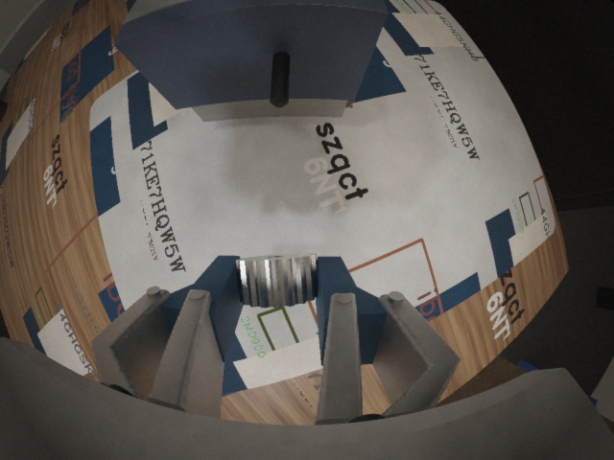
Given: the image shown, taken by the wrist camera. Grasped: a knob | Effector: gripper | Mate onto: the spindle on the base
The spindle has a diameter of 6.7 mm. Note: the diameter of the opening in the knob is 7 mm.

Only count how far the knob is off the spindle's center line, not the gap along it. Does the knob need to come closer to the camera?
Yes.
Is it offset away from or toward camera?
Away
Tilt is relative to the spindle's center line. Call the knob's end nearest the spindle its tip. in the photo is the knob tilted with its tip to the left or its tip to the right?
left
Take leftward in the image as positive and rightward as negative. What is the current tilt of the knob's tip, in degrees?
4.5°
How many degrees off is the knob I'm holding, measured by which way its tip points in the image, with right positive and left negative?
-4.5°
